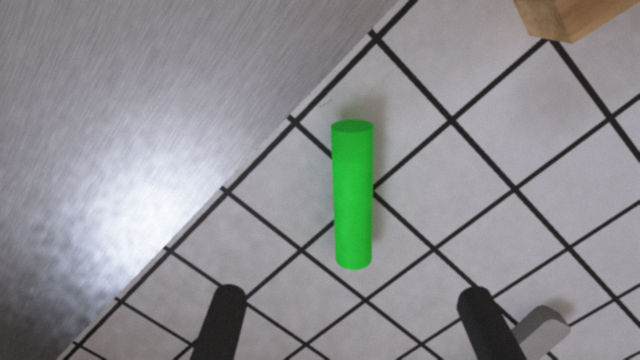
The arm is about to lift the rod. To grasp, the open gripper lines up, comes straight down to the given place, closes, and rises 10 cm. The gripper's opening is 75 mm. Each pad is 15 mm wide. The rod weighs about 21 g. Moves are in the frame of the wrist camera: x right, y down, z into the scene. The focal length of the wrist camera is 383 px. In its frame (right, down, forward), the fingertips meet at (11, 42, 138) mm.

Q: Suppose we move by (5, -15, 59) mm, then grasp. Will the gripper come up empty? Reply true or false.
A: true
